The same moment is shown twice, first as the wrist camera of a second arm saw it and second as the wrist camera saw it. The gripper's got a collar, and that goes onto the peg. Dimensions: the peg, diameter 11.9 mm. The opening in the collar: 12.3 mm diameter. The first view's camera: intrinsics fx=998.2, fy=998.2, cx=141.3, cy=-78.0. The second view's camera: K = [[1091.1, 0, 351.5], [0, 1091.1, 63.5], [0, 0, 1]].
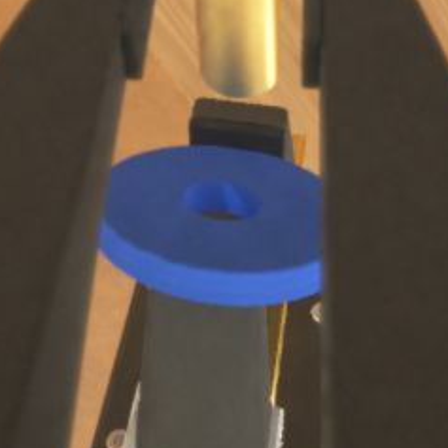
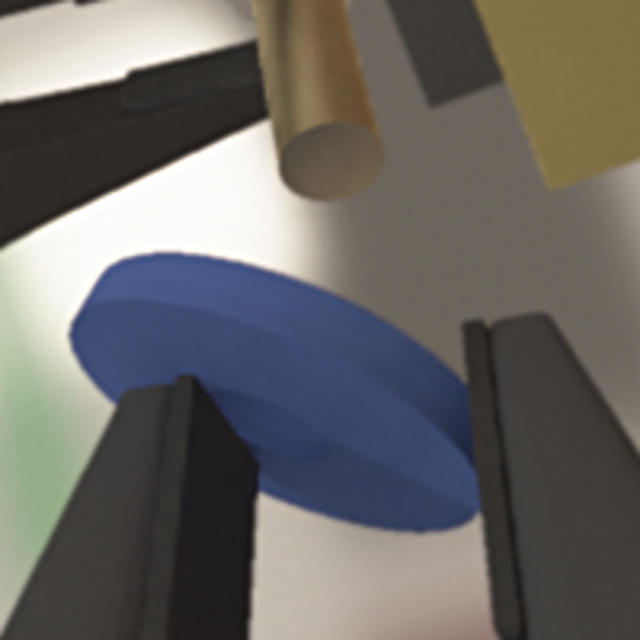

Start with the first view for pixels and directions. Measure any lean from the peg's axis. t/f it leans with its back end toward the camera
true
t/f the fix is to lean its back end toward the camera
false
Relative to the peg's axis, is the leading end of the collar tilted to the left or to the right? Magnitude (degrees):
7° right
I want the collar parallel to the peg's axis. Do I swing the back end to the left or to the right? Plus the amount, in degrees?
7° right
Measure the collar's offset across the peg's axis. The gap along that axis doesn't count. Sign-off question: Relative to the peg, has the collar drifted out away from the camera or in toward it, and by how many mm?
In toward the camera, 8 mm
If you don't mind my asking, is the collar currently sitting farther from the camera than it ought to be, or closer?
closer
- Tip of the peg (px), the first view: (239, 65)
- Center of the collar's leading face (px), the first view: (222, 200)
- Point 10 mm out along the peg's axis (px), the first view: (241, 107)
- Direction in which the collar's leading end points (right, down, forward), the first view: [0.06, -0.98, -0.21]
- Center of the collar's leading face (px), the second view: (289, 376)
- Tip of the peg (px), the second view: (331, 163)
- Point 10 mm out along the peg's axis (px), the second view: (346, 230)
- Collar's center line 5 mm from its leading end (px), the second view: (268, 425)
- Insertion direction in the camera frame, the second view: [-0.16, -0.62, 0.77]
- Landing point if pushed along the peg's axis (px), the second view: (264, 199)
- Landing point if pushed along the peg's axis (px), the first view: (217, 110)
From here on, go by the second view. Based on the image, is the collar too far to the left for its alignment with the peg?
Yes
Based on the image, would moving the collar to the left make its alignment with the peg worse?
Yes
